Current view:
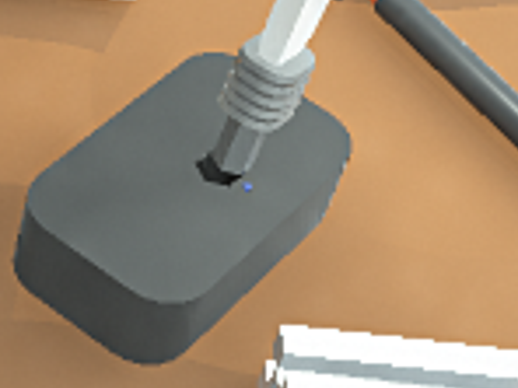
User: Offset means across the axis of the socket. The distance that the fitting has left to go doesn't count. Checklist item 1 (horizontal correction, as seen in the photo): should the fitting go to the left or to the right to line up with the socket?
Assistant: Left
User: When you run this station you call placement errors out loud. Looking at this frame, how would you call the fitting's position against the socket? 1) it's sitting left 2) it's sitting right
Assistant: 2
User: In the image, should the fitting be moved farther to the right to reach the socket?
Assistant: No
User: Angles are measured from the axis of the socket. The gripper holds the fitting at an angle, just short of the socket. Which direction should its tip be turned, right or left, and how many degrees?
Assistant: Right, 4 degrees
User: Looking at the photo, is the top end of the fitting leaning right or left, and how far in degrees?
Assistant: Right, 4°
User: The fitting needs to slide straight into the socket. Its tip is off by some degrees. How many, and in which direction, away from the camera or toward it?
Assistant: 9 degrees, toward the camera.
